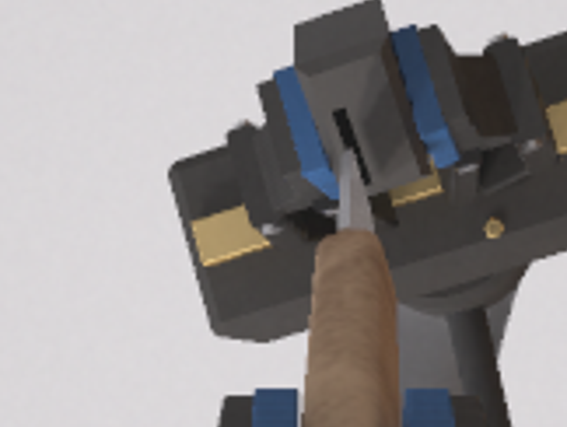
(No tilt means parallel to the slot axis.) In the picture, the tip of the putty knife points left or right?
right
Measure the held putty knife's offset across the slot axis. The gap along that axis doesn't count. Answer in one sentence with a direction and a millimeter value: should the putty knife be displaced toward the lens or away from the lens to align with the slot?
It should be displaced 4.6 mm toward the lens.
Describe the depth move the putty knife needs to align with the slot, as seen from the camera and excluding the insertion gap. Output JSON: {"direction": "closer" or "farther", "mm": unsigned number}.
{"direction": "closer", "mm": 4.6}
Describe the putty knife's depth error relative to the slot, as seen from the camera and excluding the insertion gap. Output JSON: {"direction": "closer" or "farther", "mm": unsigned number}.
{"direction": "farther", "mm": 4.6}
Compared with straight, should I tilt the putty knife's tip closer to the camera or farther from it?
Closer to the camera.
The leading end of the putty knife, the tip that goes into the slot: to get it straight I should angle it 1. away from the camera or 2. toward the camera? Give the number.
2
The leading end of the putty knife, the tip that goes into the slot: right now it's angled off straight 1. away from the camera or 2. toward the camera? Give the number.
1
